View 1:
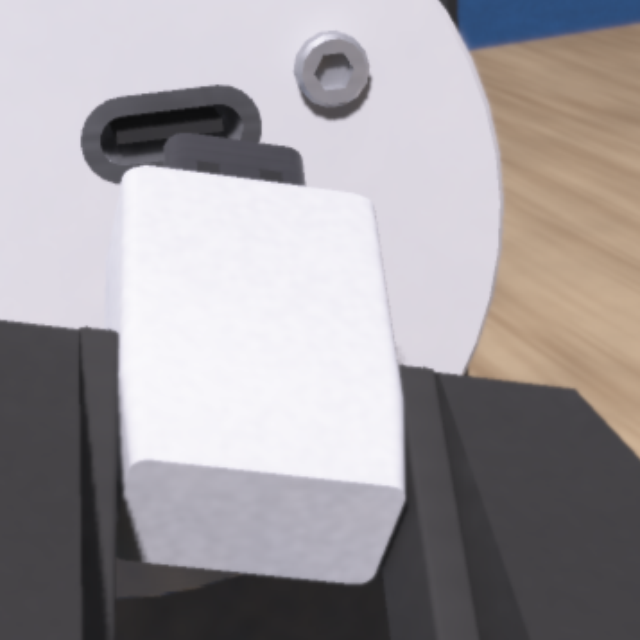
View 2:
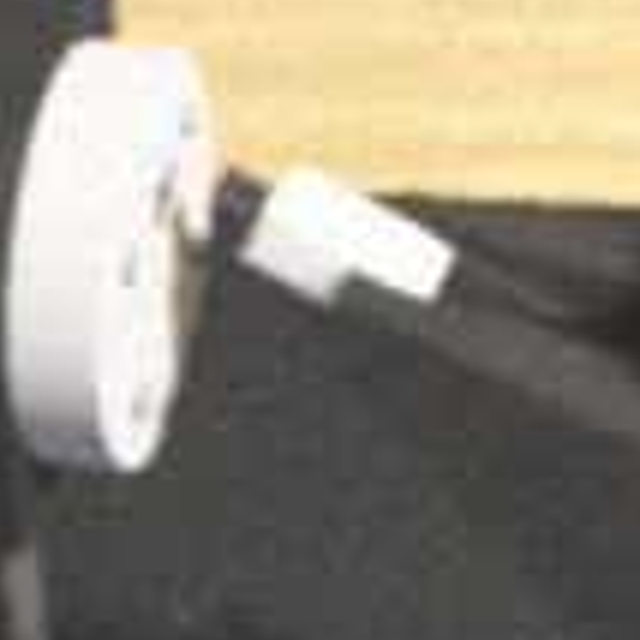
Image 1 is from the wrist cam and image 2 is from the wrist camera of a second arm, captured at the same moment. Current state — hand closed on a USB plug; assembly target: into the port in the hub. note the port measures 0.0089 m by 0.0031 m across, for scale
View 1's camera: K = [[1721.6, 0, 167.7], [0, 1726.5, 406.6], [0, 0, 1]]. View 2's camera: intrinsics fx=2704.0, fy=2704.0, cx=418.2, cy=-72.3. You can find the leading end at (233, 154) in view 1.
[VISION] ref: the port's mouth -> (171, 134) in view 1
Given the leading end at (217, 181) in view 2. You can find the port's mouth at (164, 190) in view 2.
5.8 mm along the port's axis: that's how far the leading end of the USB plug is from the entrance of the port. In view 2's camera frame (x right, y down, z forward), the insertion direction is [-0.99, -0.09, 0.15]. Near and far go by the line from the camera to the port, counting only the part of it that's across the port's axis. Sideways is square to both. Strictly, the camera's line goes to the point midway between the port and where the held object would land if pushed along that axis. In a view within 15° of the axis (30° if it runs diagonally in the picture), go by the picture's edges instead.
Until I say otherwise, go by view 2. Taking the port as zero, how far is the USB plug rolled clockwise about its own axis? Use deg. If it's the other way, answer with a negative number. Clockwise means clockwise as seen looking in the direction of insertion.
14

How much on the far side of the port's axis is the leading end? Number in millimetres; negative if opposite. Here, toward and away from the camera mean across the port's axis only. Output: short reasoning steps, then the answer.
View 2: leading end at (217, 181), port at (164, 190)
View 1: leading end at (233, 154), port at (171, 134)
Let g be the gap along the axis, d the offset away from view 2's camera, and s the offset downward in view 2
s ≈ -1.7 mm
In view 2 it looks 6.2 mm out along the axis: 0.97 g + 0.23 d = 6.2
In view 1 it looks 2.7 mm out along the axis: 0.26 g + 0.85 d + 0.46 s = 2.7
Solving: g = 5.8 mm, d = 2.3 mm
Final answer: 2.3

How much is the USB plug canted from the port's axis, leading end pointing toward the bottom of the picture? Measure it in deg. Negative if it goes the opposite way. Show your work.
Leading end at (217, 181)
20 mm back along its center line: (364, 261)
If it were straight, that would be at (382, 198)
The difference has a component of 65.3 px toward the bottom of the picture
At about 8.48 px/mm, that's 65.3 / 8.48 = 7.7 mm
Its back end leans asin(7.7 / 20) = 23° that way, so its leading end points toward the top of the picture
Final answer: -23

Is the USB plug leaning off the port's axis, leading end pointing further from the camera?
no

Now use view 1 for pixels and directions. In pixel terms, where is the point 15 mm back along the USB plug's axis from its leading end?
(243, 328)

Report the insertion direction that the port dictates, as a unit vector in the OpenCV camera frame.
[-0.12, -0.38, 0.92]

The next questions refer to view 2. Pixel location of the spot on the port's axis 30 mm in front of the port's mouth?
(413, 216)

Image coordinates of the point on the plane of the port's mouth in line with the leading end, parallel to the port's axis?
(170, 176)

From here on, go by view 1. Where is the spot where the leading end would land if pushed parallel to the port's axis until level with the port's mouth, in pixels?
(218, 131)
